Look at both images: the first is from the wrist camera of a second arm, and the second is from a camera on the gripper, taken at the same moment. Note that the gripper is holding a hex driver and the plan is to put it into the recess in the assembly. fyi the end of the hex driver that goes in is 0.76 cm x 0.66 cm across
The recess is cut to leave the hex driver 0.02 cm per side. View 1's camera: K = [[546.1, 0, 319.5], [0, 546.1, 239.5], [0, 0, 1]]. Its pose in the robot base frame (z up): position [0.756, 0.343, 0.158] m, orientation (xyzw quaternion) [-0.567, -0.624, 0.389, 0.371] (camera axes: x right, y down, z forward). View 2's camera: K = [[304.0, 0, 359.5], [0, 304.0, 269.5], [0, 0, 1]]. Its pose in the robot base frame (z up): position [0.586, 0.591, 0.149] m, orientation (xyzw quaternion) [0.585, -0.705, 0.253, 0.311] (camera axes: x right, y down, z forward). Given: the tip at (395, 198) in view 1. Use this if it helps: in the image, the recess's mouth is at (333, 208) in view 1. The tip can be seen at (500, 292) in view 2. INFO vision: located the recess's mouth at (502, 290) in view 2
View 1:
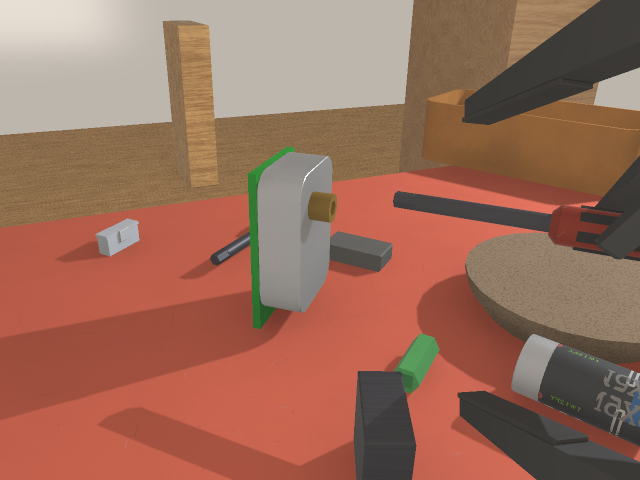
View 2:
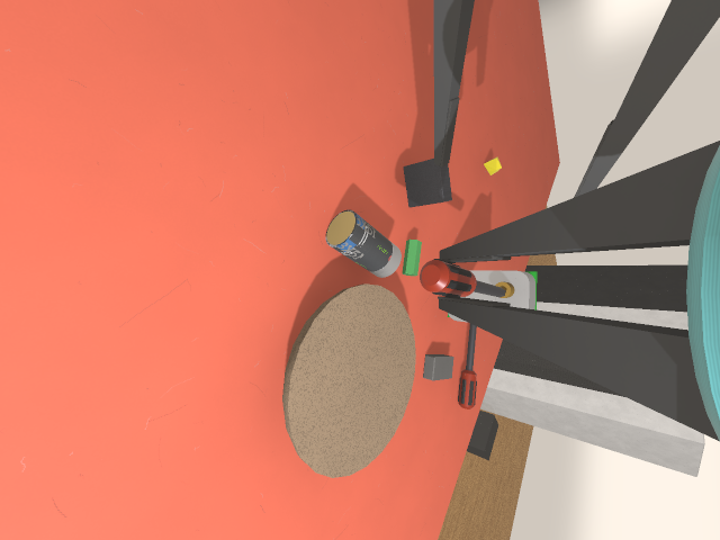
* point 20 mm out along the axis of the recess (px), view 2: (493, 290)

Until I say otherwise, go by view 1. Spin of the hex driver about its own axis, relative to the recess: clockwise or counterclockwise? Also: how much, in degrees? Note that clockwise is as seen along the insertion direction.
Can't tell exactly from this view: probably between 26° clockwise and 2° counterclockwise. I'd look again from closer, or from another side.

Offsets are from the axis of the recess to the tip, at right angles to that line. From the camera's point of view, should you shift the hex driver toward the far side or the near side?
The far side

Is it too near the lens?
Yes

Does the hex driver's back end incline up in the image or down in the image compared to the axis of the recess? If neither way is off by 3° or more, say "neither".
neither

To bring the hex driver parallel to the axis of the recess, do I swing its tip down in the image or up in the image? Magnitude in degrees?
down, 2°
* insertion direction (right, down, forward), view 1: [-0.95, -0.15, 0.27]
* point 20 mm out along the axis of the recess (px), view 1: (374, 214)
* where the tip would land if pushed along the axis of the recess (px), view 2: (512, 292)
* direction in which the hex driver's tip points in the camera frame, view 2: [0.67, 0.14, 0.73]
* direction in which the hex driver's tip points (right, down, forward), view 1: [-0.92, -0.18, 0.35]

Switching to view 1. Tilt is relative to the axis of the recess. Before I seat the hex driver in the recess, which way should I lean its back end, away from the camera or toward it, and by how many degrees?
Away from the camera, by 5 degrees.

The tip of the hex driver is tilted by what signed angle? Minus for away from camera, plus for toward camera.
-5°
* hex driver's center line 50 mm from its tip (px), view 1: (511, 217)
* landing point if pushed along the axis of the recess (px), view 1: (334, 190)
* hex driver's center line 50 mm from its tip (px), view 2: (474, 286)

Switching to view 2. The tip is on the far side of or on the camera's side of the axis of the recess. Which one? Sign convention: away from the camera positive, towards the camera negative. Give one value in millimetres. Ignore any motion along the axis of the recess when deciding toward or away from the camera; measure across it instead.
-8

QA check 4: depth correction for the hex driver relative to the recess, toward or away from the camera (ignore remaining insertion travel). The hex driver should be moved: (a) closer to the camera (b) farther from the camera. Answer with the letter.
b
